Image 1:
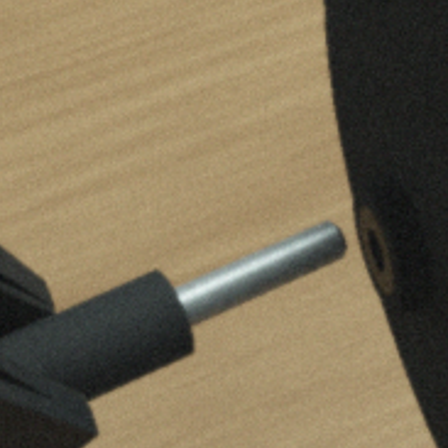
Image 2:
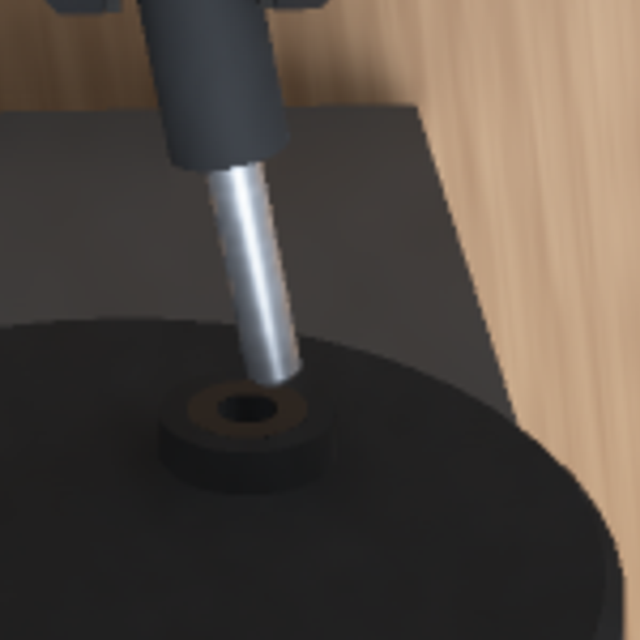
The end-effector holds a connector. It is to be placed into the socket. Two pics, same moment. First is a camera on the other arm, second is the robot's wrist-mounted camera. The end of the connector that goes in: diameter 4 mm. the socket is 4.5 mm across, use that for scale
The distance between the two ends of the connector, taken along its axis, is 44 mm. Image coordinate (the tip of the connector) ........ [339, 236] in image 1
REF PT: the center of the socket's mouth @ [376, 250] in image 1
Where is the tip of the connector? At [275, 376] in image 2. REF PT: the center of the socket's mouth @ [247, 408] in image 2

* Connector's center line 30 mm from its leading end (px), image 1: [57, 364]
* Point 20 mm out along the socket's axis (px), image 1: [178, 308]
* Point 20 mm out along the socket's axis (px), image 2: [244, 151]
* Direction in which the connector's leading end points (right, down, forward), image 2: [0.19, 0.95, 0.23]
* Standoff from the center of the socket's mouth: 3.0 mm
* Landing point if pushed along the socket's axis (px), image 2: [275, 414]
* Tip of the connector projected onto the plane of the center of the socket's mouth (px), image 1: [369, 228]

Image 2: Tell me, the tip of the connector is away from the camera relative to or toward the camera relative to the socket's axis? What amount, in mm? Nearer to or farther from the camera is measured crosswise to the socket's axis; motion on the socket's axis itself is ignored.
Toward, 0.9 mm

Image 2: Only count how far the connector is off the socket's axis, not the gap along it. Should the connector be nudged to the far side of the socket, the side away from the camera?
Yes

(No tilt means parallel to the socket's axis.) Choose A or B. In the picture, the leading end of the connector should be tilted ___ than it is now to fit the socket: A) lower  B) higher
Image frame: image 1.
A

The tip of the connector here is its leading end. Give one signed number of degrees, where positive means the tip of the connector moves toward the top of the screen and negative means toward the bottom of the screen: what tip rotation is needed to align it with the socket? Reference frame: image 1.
-8
